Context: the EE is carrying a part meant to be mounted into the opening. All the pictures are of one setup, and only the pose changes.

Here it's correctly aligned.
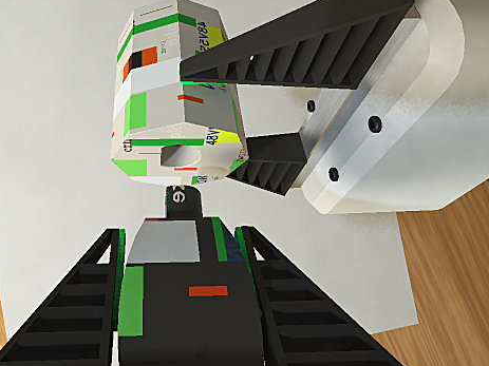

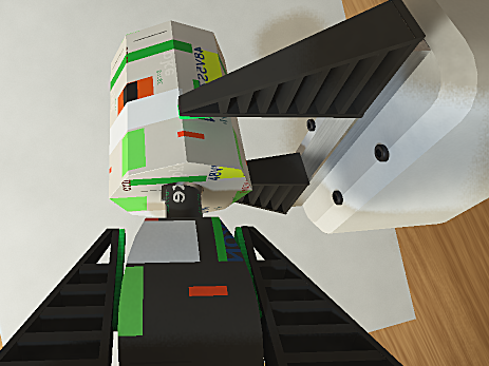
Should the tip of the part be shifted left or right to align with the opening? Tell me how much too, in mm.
0.1 mm left
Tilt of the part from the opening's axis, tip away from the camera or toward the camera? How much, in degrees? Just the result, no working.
1° away
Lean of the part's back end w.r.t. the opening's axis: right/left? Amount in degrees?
3° left
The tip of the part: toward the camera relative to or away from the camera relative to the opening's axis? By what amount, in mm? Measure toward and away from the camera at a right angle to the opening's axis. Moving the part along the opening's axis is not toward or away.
2.1 mm toward
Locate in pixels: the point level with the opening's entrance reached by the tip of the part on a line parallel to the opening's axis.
(177, 189)
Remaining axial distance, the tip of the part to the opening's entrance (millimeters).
1.2 mm

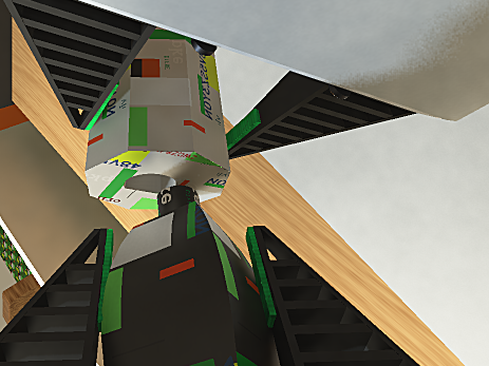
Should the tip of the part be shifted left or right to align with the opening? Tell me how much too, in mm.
7.8 mm left
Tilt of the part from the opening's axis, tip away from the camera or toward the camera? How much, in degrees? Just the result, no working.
13° away
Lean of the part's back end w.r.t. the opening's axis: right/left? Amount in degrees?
4° right
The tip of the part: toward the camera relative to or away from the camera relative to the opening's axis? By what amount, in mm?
4.1 mm away
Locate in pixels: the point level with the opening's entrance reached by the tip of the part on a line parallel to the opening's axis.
(176, 189)
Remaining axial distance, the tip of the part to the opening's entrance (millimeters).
2.7 mm

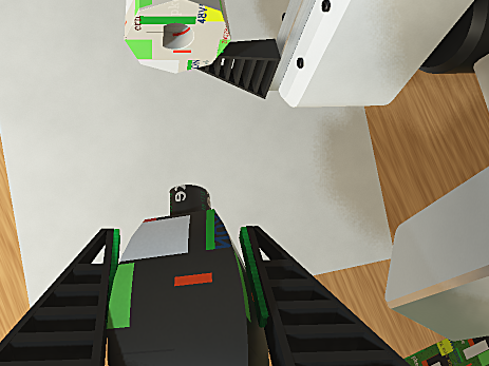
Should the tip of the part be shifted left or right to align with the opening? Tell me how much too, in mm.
1.0 mm left
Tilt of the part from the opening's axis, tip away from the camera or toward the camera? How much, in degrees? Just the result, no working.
6° away
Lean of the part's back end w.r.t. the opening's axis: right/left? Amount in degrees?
1° left
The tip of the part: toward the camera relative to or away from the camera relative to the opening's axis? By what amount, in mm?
1.7 mm toward
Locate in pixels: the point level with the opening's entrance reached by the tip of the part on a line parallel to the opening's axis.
(177, 33)
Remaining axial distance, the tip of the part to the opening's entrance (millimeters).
67.7 mm

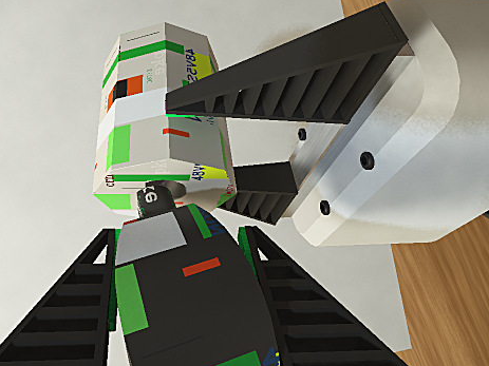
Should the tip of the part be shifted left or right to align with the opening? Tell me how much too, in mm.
3.6 mm right
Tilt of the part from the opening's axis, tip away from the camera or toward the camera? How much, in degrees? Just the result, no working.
8° away
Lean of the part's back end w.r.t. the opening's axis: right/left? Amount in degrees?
15° right
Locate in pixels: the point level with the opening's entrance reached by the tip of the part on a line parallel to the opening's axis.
(149, 191)
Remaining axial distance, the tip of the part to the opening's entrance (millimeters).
2.0 mm

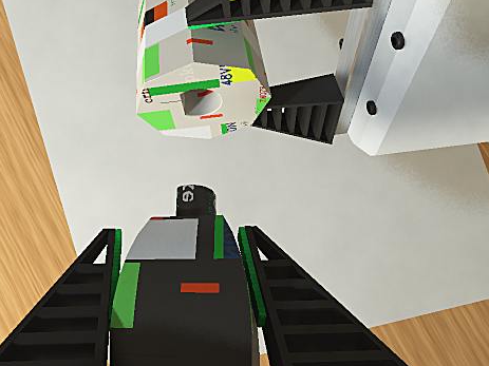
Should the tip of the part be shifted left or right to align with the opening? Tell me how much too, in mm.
3.7 mm right
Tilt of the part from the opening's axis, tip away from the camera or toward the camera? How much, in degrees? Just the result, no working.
2° away
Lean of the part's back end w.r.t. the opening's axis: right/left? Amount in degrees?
5° left
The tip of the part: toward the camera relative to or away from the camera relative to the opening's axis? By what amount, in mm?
8.7 mm away
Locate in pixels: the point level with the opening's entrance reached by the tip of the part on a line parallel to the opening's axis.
(187, 118)
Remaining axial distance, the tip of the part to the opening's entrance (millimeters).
26.5 mm

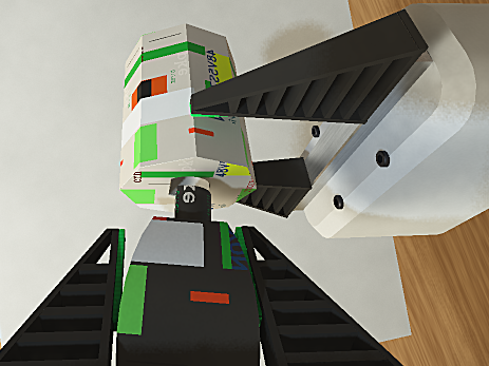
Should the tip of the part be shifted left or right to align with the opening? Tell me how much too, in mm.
0.9 mm left
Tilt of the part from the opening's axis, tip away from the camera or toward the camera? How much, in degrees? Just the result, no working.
2° toward
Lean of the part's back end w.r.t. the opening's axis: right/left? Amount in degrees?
6° left
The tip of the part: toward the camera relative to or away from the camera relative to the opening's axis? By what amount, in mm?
6.8 mm toward
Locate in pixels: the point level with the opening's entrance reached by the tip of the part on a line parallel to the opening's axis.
(187, 177)
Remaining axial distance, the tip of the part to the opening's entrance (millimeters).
4.7 mm

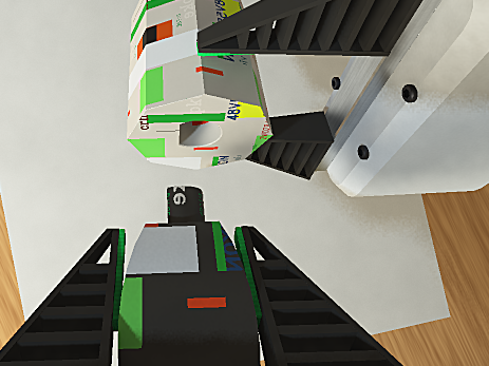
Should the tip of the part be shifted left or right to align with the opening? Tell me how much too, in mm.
5.8 mm right
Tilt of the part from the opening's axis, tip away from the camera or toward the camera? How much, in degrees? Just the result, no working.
8° toward
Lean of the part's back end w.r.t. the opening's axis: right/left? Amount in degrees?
0°
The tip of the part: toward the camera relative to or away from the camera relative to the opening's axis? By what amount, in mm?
8.3 mm away
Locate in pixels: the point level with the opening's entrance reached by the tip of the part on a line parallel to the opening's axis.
(177, 149)
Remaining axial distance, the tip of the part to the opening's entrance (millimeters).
14.0 mm
